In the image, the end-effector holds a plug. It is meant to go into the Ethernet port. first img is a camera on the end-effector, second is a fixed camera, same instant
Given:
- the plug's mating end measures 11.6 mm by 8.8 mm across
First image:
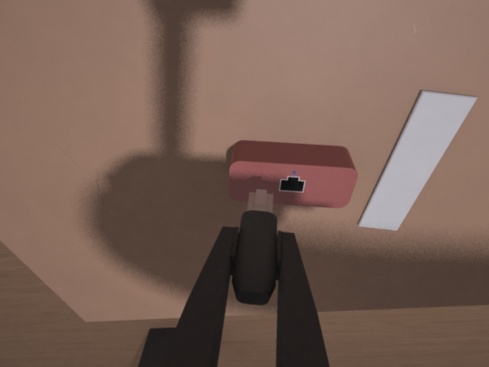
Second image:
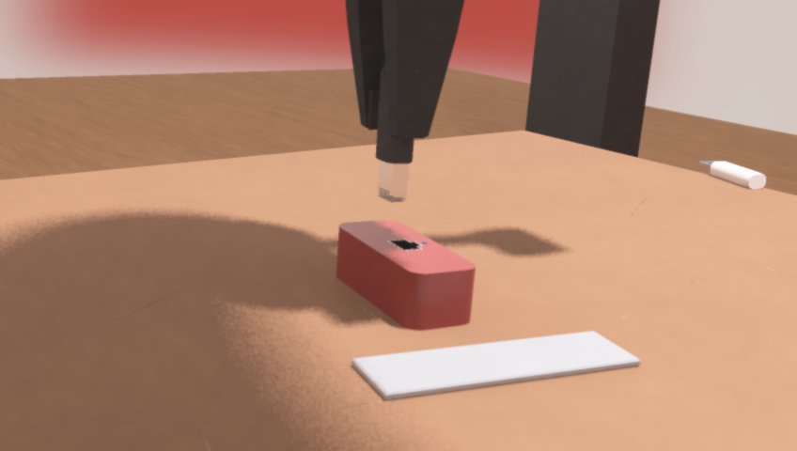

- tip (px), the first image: (260, 197)
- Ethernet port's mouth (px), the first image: (292, 185)
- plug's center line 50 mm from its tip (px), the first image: (253, 288)
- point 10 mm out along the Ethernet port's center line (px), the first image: (293, 198)
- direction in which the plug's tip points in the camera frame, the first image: [0.10, -0.61, 0.79]
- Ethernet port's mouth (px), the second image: (404, 244)
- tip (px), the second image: (391, 198)
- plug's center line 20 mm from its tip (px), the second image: (394, 147)
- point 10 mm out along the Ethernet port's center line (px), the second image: (406, 219)
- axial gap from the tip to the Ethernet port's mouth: 13.5 mm
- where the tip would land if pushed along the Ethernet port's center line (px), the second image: (388, 232)
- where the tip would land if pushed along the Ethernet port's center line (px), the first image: (261, 181)
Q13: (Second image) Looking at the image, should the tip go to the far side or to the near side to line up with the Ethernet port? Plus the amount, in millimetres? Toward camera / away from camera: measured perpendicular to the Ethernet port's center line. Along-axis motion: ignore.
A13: near side, 15.1 mm
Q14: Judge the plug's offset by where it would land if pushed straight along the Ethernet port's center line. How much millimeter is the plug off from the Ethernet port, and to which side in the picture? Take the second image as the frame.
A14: 6.4 mm to the left
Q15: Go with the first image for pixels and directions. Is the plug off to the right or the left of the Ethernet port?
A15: It's off to the left.
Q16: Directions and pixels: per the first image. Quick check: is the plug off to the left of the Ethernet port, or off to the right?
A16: It's off to the left.
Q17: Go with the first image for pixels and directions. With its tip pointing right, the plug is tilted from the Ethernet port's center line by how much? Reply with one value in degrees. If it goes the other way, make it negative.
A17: 2
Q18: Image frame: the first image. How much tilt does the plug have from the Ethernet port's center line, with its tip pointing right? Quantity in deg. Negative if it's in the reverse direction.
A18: 2
